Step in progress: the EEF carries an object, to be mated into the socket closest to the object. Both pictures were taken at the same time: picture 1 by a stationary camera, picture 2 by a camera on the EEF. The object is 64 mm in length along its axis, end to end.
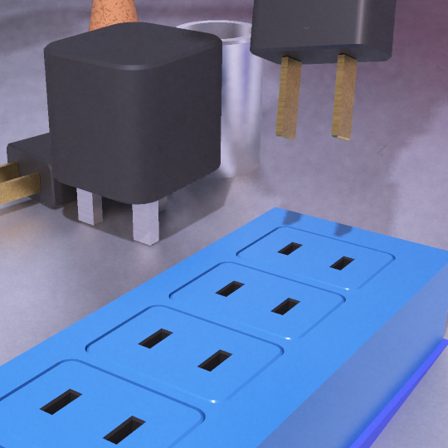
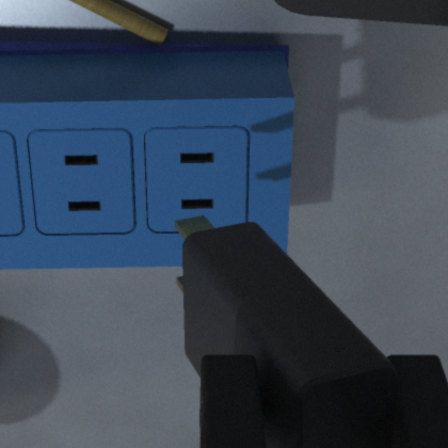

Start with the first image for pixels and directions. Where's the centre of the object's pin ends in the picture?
(312, 138)
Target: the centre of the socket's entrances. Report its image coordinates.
(315, 255)
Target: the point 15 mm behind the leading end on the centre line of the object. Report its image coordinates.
(318, 66)
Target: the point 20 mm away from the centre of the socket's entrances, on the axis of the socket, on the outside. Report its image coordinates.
(324, 169)
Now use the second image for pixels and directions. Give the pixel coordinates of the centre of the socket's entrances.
(197, 181)
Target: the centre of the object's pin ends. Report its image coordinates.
(189, 248)
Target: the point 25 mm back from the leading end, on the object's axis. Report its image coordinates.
(238, 312)
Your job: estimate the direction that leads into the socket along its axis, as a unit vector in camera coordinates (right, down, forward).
[0.00, -0.45, 0.89]
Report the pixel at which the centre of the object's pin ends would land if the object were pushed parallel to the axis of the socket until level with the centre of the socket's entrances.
(186, 173)
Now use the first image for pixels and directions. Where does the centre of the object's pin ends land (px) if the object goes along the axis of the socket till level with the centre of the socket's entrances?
(301, 256)
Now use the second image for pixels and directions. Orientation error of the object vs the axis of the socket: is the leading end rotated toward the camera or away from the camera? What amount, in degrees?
10° away
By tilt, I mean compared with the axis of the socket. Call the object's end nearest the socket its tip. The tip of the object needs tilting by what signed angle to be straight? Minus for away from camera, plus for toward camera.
+10°
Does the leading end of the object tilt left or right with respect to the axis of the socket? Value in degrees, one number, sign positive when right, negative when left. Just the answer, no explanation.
-20
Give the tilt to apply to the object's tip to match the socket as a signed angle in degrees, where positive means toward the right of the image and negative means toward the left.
+20°
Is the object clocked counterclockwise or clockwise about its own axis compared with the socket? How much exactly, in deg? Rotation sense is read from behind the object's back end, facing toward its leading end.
1° clockwise
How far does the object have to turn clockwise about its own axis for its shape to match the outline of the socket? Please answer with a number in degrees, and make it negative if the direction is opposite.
-1
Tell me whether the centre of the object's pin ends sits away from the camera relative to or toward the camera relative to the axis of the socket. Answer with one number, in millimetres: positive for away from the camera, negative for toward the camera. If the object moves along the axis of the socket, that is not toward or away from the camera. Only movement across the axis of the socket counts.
-2
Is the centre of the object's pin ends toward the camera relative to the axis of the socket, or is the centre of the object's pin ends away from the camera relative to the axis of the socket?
toward
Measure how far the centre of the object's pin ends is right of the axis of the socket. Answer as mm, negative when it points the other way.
-2
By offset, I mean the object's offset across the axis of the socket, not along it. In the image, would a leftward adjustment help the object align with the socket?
No
